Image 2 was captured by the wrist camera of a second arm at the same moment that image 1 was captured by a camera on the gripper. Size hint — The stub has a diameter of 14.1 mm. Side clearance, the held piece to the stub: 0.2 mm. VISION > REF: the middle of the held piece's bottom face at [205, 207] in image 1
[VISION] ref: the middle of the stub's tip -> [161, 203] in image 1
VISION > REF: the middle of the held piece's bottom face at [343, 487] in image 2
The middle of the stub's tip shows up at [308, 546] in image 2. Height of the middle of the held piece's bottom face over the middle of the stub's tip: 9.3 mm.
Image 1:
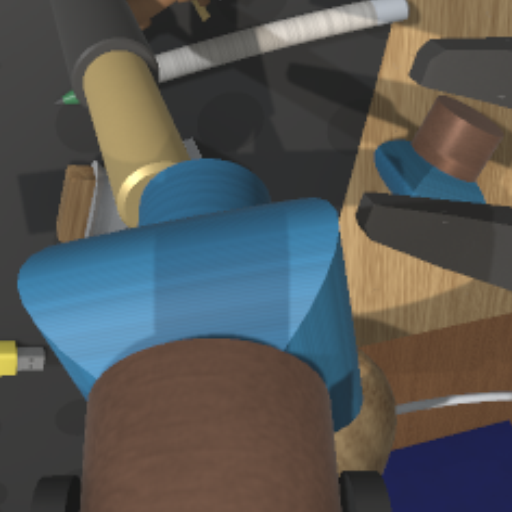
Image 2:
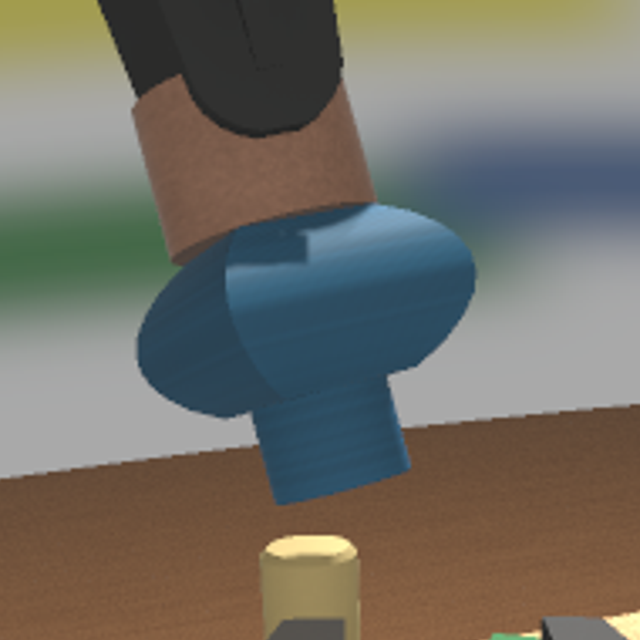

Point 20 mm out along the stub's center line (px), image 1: [188, 277]
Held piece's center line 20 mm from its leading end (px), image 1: [207, 309]
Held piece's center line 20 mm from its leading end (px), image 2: [305, 346]
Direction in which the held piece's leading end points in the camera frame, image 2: [0.26, 0.95, 0.15]
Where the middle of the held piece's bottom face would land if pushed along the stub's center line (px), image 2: [346, 551]
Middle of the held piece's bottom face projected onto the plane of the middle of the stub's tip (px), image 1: [191, 176]
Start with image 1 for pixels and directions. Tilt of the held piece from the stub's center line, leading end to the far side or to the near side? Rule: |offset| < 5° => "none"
Near side
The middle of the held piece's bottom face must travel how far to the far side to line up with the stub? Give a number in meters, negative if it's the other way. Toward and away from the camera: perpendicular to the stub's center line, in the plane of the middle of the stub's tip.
0.003
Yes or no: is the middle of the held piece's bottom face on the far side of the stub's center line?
No
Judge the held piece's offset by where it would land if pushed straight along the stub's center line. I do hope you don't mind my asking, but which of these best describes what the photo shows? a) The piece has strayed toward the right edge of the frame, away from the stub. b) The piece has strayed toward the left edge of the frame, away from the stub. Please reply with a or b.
a
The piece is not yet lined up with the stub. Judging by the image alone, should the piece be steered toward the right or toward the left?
Toward the left
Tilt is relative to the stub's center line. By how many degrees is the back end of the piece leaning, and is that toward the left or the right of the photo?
15°, toward the left.
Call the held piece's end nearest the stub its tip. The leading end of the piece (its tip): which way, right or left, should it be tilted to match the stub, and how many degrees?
Left, 15°
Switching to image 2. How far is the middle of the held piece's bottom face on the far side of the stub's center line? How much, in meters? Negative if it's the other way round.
-0.004
